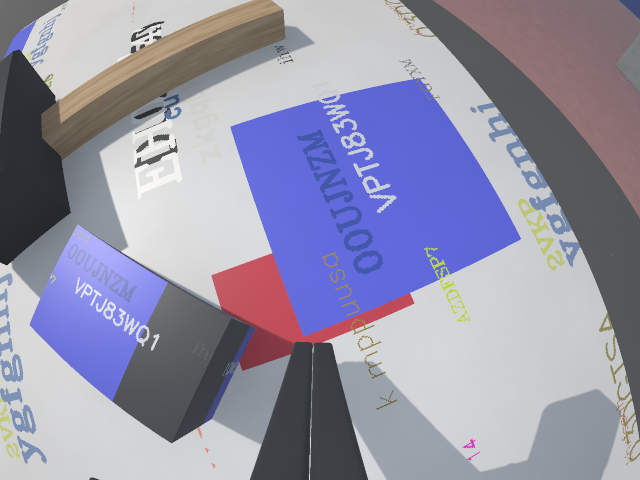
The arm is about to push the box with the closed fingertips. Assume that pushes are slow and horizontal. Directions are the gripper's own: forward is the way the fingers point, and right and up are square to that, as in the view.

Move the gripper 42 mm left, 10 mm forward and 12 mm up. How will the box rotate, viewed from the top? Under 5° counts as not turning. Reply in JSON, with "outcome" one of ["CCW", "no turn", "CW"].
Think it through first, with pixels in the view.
The push goes from (312, 354) to (190, 300).
In the view, it goes mostly left.
The center of mass is at (140, 330). Projected to the push's height, it's at (144, 331).
The push's line passes above the center of mass.
Pushing left, above the center of mass, turns it counterclockwise.
Answer: {"outcome": "CCW"}

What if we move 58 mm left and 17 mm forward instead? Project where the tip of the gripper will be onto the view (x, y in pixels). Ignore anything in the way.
(163, 314)

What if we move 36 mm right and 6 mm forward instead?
(416, 342)

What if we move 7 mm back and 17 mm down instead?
(311, 405)

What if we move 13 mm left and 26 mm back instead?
(259, 415)

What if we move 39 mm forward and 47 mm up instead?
(318, 184)
